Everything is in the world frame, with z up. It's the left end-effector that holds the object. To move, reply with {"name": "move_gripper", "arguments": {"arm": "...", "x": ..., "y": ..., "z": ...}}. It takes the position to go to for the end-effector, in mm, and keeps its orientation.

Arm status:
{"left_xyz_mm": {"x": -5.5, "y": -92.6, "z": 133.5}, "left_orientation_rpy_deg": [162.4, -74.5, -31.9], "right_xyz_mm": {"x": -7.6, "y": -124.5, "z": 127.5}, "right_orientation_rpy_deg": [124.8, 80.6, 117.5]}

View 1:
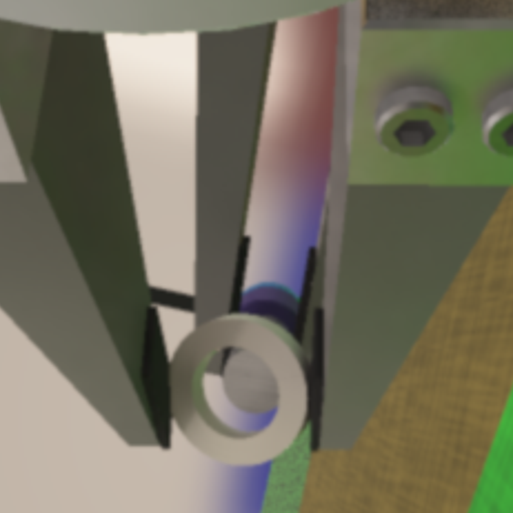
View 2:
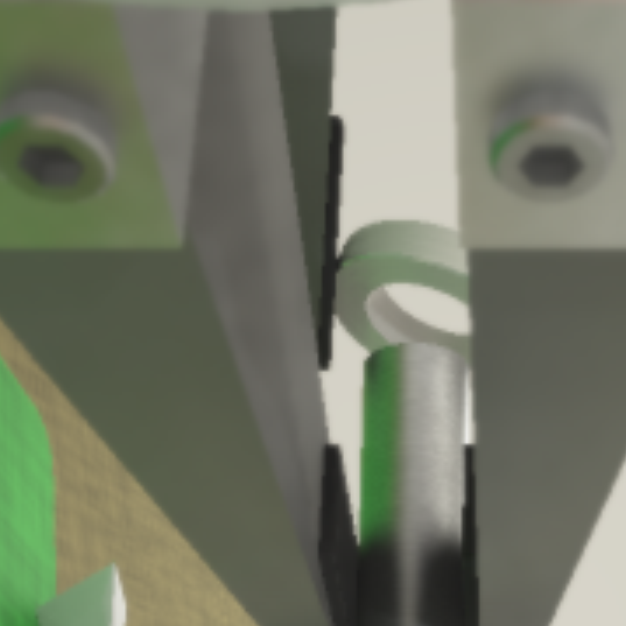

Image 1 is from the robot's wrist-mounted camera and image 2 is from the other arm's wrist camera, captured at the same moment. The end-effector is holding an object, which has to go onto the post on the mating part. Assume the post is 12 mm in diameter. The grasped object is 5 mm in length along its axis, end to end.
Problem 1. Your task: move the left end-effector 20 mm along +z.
{"name": "move_gripper", "arguments": {"arm": "left", "x": -5.5, "y": -92.6, "z": 153.5}}
